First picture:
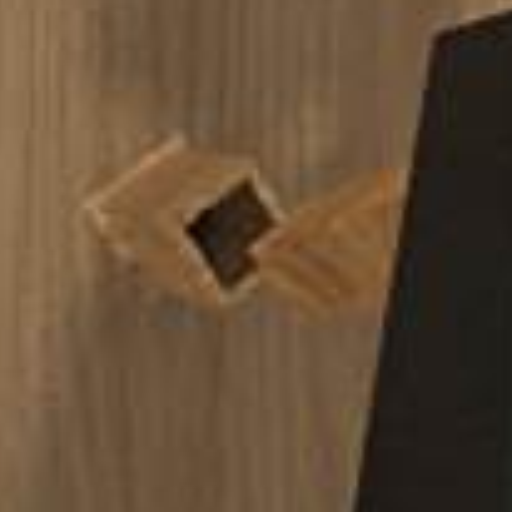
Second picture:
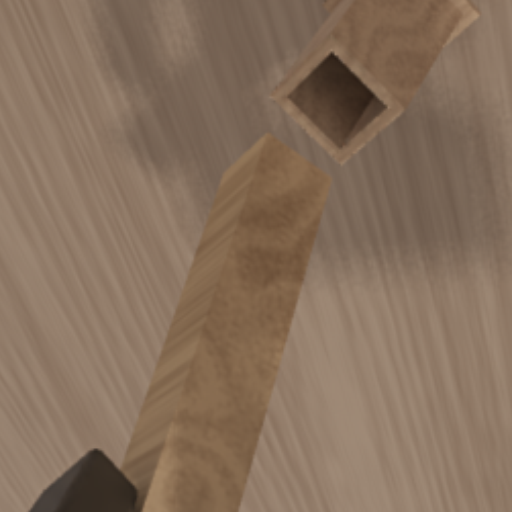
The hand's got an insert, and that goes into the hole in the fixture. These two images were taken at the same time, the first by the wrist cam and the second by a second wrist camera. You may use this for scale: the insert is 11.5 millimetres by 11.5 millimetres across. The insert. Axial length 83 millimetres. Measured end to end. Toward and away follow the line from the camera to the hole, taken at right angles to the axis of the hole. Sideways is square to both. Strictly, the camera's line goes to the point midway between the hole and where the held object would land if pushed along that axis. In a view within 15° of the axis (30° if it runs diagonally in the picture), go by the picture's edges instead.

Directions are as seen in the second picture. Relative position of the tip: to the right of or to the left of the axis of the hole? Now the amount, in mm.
Left, 1 mm

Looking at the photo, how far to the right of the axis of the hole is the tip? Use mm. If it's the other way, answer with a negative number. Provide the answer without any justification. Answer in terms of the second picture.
-1

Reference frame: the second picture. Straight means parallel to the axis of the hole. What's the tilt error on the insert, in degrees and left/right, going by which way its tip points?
12.7° left

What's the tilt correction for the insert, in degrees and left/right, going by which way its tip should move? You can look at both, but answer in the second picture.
12.7° right

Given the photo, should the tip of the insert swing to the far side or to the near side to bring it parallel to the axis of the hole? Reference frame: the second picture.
Far side

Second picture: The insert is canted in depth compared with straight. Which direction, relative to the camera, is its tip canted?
Toward the camera
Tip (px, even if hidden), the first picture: (305, 258)
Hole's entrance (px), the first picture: (238, 236)
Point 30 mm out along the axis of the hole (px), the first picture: (334, 261)
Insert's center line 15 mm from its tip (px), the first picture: (347, 247)
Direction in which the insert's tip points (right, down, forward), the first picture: [-0.48, 0.09, 0.87]
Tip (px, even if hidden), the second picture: (278, 171)
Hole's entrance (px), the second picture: (335, 103)
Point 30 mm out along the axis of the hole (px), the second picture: (258, 217)
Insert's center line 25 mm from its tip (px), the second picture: (235, 308)
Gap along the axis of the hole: 20 mm
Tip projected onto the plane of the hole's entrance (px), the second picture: (328, 99)
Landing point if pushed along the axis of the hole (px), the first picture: (244, 242)
